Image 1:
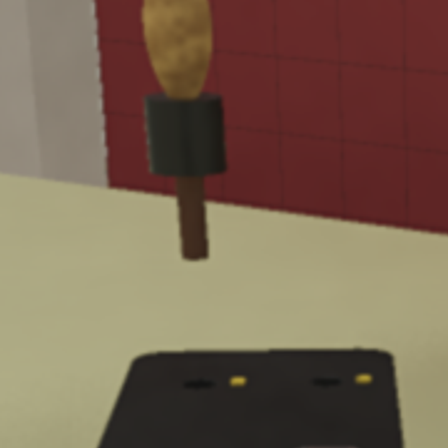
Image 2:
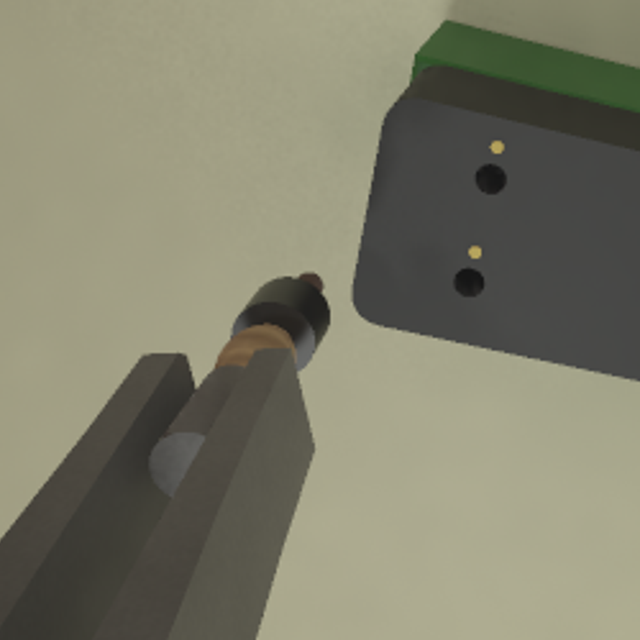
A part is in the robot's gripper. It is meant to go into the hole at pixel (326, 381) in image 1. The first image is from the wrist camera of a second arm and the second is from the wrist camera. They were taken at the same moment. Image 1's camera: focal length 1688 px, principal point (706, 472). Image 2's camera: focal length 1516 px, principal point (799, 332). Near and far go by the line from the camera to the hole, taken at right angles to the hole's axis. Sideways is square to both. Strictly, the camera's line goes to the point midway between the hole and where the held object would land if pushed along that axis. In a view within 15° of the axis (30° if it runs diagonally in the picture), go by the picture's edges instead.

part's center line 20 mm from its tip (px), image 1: (185, 124)
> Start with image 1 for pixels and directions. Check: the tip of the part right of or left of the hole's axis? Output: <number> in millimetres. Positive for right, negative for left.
-18
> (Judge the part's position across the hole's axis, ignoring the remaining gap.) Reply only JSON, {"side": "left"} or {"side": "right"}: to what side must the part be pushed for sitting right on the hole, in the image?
{"side": "right"}
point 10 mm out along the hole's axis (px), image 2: (484, 194)
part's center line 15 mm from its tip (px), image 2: (287, 318)
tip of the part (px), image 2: (309, 284)
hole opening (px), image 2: (490, 179)
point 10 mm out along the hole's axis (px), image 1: (324, 313)
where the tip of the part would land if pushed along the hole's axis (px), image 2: (326, 259)
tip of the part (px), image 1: (195, 258)
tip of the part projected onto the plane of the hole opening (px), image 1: (200, 342)
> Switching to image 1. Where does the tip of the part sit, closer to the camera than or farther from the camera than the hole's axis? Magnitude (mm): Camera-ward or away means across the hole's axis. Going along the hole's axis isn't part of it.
23 mm farther
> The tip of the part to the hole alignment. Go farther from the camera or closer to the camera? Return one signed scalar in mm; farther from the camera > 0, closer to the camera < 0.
-23
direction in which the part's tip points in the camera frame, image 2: [-0.09, -0.34, 0.93]
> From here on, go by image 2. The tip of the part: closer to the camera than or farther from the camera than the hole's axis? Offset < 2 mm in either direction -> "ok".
farther
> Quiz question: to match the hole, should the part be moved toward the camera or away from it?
Toward it
